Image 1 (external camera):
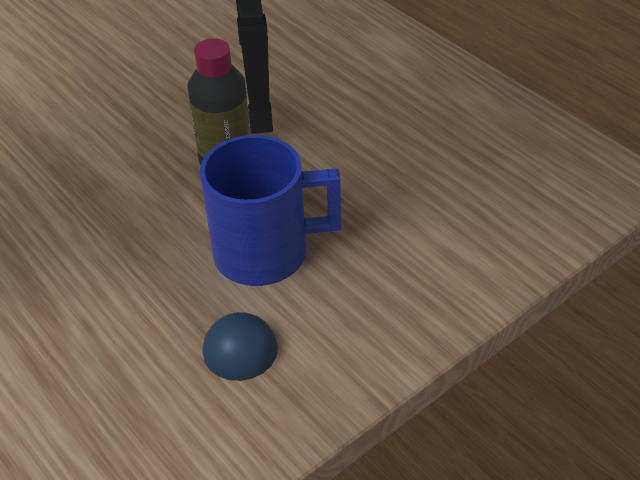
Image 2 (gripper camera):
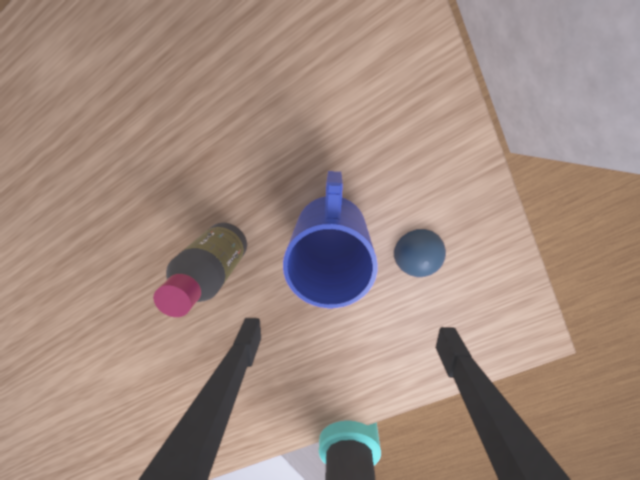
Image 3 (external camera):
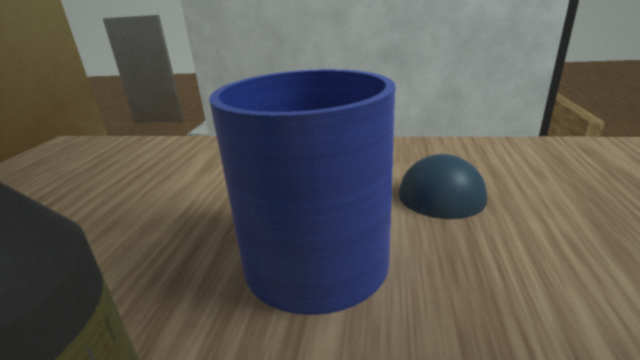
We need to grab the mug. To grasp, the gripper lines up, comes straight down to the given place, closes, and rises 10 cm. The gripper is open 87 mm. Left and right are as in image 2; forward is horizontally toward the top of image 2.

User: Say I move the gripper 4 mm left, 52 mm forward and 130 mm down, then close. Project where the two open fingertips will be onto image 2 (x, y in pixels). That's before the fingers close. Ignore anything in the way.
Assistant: (288, 177) and (391, 180)

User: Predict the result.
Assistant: It's held firmly, and lifts cleanly.

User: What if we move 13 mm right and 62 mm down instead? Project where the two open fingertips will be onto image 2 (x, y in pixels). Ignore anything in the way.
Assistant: (301, 270) and (426, 275)

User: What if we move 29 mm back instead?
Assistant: (265, 371) and (428, 380)
